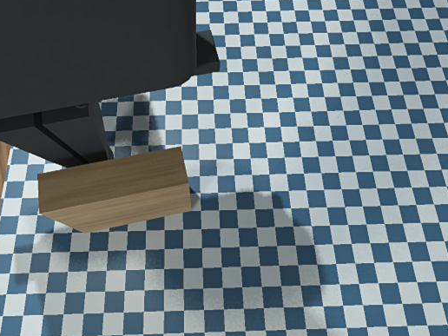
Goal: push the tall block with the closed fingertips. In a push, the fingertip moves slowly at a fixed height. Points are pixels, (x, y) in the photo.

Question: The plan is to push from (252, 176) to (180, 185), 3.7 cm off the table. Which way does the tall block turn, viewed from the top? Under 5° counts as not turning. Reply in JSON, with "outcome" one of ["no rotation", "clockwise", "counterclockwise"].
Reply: {"outcome": "no rotation"}
